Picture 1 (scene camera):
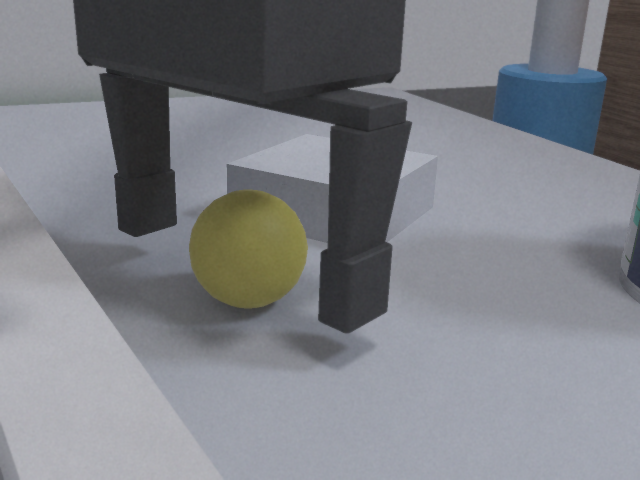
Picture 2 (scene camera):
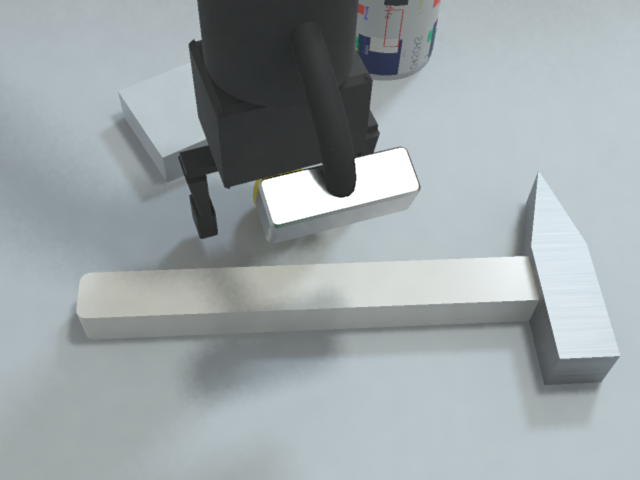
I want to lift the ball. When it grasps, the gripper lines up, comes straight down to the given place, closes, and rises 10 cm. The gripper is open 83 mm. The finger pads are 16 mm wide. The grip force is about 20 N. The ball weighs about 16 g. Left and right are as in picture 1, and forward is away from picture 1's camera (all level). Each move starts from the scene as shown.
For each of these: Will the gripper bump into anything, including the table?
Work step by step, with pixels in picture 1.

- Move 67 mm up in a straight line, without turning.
Path of the gripper's tip: (237, 266) to (235, 47)
Height above the table: 12 mm to 80 mm
Nothing is in the way.
Answer: No.

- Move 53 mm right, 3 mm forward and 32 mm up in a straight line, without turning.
Path of the gripper's tip: (237, 266) to (410, 172)
Height above the table: 12 mm to 44 mm
Nothing is in the way.
Answer: No.

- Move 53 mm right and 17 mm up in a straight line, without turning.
Path of the gripper's tip: (237, 266) to (407, 220)
Height above the table: 12 mm to 30 mm
Nothing is in the way.
Answer: No.
